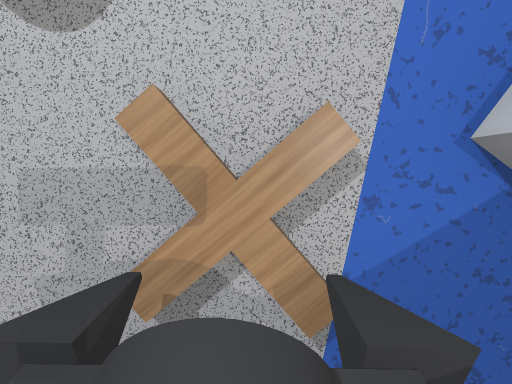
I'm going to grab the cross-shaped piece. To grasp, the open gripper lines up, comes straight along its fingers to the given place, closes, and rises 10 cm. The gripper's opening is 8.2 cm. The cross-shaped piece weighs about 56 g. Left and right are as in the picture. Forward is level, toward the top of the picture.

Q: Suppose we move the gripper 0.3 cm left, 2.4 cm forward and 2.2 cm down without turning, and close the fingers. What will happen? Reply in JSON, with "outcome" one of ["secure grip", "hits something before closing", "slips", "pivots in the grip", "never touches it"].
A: {"outcome": "secure grip"}
